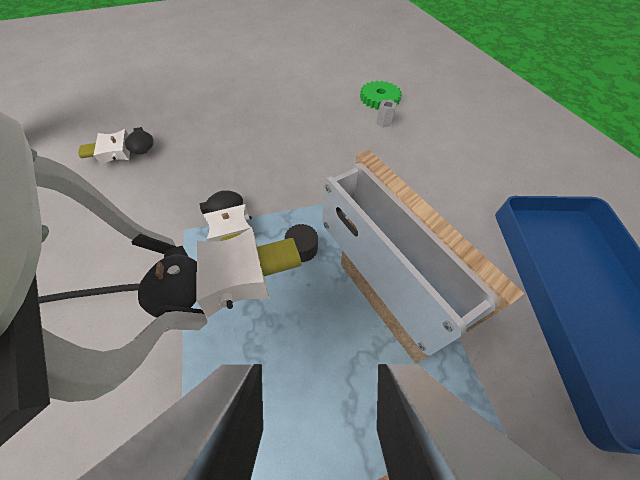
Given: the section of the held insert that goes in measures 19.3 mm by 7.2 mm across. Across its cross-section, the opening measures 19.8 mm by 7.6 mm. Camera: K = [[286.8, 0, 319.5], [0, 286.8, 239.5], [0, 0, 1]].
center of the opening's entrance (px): (346, 221)
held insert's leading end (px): (297, 251)
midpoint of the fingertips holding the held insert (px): (186, 281)
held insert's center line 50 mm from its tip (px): (200, 277)
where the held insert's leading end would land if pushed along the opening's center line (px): (344, 226)
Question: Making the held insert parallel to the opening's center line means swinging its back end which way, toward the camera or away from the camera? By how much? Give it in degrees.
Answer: toward, 7.3°
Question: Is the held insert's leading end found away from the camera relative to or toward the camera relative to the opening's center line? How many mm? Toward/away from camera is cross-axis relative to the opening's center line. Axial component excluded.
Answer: away, 5.8 mm
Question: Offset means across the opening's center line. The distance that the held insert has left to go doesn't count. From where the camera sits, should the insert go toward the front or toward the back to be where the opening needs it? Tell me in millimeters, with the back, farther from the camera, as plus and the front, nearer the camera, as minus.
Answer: -5.8 mm
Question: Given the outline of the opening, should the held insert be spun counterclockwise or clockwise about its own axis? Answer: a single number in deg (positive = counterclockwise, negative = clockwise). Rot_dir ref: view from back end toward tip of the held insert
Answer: -13.8
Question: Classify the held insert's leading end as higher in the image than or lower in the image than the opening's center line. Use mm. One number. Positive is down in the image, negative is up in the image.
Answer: 1.8
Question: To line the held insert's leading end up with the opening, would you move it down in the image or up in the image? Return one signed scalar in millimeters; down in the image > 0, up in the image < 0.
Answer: -1.8
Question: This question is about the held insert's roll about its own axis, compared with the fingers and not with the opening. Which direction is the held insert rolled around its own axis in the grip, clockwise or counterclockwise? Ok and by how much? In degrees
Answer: counterclockwise, 13.9°
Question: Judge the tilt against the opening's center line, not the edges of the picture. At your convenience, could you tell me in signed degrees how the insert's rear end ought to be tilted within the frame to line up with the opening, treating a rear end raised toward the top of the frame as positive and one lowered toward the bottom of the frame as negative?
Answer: -12.5°
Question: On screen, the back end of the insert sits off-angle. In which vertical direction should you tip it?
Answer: Down
